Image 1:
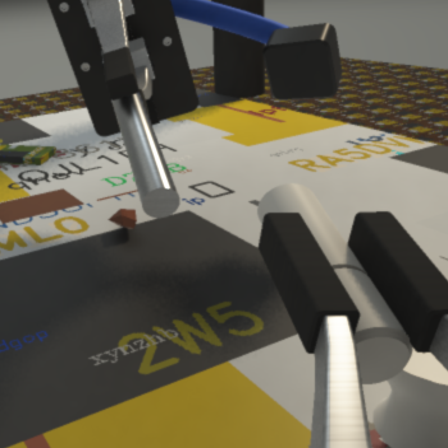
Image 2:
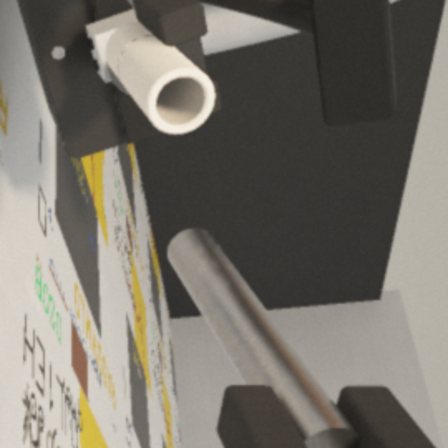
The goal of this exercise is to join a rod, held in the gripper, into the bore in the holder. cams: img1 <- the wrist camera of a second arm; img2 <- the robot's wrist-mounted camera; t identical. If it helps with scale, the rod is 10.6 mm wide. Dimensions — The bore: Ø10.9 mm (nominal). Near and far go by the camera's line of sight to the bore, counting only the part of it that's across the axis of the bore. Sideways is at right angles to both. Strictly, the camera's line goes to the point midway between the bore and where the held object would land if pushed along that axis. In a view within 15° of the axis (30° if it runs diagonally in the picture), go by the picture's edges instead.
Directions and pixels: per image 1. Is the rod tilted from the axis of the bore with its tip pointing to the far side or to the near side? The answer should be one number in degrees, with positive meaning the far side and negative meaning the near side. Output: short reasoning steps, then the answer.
Tip at [161, 203]
50 mm back along its center line: [131, 115]
If it were straight, that would be at [139, 120]
The difference has a component of 7.5 px to the near side
At about 2.52 px/mm, that's 7.5 / 2.52 = 3.0 mm
Its tail end leans asin(3.0 / 50) = 3° that way, so its tip points to the far side
Answer: 3

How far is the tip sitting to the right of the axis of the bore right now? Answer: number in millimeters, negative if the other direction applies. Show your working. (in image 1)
Tip at [161, 203], bore at [286, 206]
Gap along the axis ≈ 11.5 mm
Pushed straight in, it lands at [167, 228]
Its miss has a component of 118.3 px left
Scale that way ≈ 3.97 px/mm
Offset = 118.3 / 3.97 = 29.8 mm
Answer: -29.8

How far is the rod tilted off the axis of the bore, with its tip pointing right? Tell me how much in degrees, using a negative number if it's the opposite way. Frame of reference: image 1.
2
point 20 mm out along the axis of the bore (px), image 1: [262, 165]
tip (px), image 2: [190, 248]
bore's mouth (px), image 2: [181, 102]
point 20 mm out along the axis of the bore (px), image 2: [209, 133]
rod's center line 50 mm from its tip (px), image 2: [290, 397]
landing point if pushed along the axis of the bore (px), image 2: [176, 226]
